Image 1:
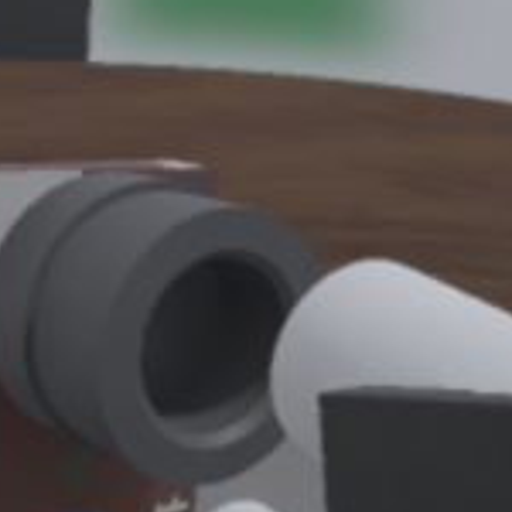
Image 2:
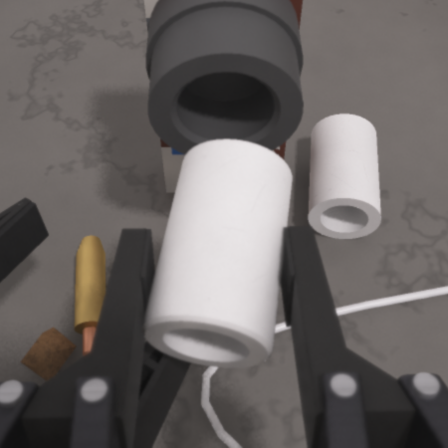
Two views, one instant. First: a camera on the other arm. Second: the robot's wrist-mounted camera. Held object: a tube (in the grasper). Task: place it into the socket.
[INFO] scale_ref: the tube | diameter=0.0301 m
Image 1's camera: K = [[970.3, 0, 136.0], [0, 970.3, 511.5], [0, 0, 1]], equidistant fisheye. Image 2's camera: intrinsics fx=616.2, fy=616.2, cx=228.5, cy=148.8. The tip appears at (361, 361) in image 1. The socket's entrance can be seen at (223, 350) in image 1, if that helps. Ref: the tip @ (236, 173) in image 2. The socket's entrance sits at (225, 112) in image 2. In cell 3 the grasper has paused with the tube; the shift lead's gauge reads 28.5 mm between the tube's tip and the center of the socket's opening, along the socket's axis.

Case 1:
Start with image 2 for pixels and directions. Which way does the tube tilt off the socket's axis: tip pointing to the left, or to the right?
right
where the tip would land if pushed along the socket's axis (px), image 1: (237, 316)
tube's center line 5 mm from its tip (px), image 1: (381, 374)
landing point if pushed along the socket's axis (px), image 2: (234, 100)

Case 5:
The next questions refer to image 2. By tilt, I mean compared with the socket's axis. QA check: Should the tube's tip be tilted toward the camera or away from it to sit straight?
The tip should be tilted 3° away from the camera.

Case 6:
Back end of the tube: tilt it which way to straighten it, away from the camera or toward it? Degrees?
Toward the camera, 3°

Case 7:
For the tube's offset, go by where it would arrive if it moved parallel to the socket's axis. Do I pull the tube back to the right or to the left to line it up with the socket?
left

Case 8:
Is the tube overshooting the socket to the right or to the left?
right
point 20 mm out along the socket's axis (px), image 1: (305, 384)
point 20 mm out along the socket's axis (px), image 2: (226, 162)
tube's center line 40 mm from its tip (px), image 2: (212, 312)

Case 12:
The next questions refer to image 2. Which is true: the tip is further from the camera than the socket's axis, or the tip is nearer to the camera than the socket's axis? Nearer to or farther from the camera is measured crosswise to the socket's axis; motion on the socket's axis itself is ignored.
nearer
